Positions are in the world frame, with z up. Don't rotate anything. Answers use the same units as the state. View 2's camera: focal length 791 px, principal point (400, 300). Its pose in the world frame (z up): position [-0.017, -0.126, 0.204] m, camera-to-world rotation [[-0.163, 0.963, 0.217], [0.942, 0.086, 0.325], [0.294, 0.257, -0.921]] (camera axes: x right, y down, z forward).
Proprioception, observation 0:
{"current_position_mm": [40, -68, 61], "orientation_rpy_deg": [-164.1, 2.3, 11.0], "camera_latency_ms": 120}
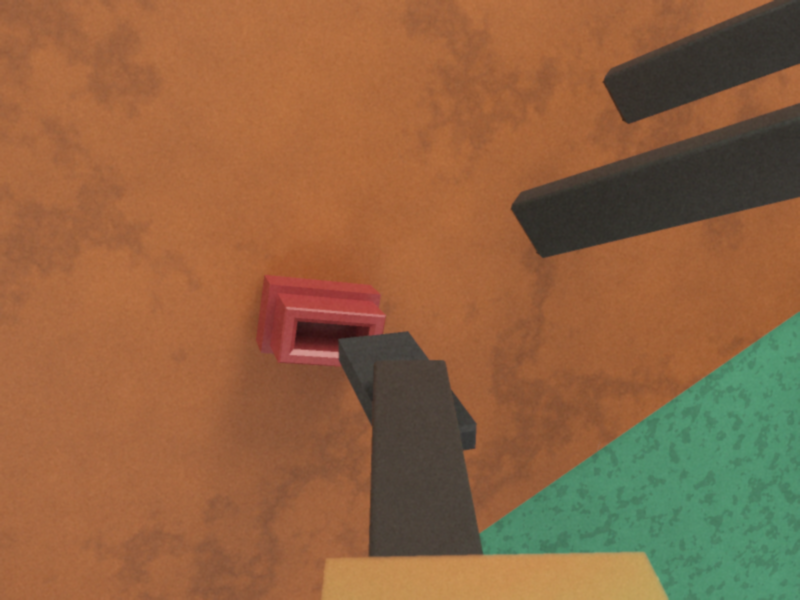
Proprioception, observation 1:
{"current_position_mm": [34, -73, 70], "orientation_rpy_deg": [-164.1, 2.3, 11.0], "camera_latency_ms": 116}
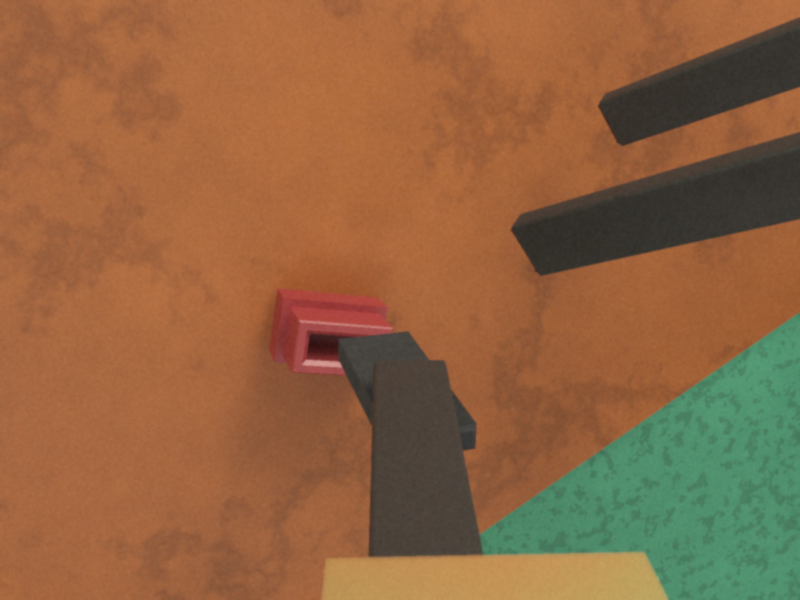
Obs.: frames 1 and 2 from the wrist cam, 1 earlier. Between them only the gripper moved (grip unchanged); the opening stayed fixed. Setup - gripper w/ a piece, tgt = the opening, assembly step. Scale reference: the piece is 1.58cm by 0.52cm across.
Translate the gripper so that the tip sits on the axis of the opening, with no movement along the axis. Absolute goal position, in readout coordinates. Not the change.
[42, -74, 70]
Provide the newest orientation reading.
[-164.1, 2.3, 11.0]
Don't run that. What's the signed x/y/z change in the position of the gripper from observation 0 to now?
[-6, -5, 9]
